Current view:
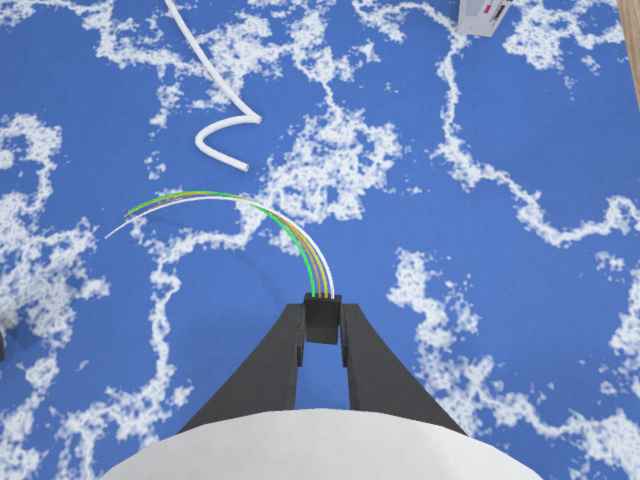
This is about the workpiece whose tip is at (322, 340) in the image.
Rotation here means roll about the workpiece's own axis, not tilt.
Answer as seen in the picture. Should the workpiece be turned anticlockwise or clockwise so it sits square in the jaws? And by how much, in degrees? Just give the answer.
7 deg anticlockwise
